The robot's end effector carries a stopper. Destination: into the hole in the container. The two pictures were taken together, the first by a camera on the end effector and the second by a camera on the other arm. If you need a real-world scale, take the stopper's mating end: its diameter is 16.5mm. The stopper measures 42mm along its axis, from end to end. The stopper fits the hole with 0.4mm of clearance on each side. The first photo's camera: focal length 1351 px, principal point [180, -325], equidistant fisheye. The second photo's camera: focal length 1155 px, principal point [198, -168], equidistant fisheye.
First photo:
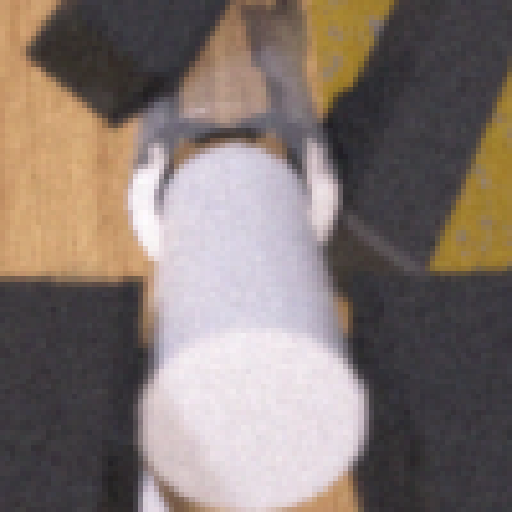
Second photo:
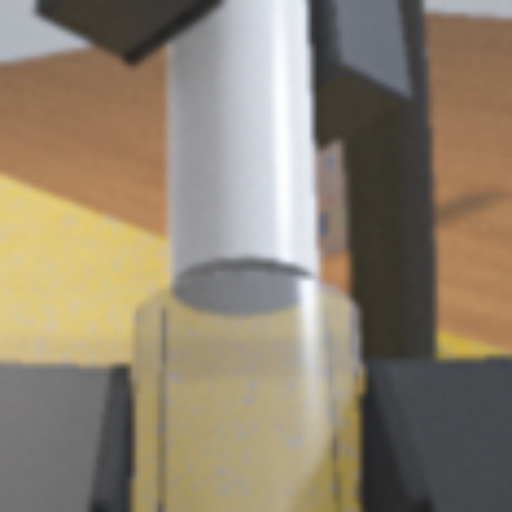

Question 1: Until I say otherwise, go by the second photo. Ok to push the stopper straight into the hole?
Yes. It's lined up and straight, so slide it straight in.
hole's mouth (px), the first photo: [233, 201]
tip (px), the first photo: [234, 213]
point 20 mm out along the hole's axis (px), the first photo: [239, 281]
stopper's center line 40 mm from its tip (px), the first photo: [251, 409]
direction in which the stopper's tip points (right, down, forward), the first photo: [0.00, -0.02, 1.00]
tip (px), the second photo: [243, 288]
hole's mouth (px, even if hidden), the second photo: [245, 316]
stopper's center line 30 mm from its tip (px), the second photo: [237, 61]
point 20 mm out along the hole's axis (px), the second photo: [241, 156]
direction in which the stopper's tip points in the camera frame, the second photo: [0.00, 0.68, -0.73]
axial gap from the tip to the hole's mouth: 3.3 mm
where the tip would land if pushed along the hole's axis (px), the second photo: [244, 316]
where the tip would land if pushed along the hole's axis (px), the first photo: [233, 201]
